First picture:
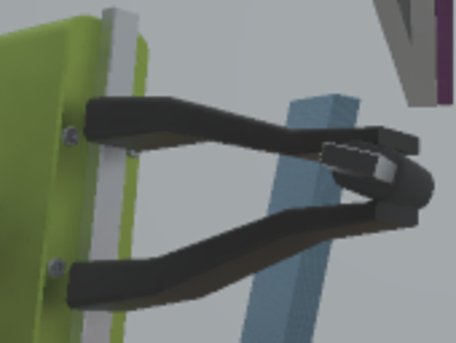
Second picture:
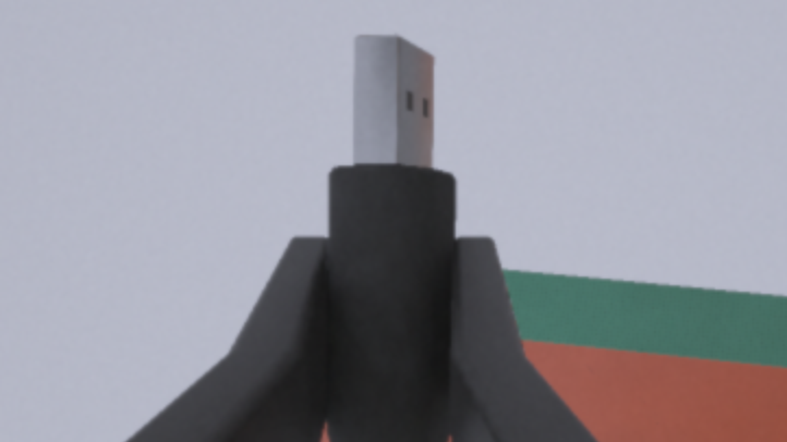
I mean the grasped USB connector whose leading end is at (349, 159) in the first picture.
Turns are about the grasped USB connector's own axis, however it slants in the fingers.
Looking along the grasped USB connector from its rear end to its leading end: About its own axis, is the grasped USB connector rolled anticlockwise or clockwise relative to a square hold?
anticlockwise
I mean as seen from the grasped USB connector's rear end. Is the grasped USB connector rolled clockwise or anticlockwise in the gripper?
anticlockwise
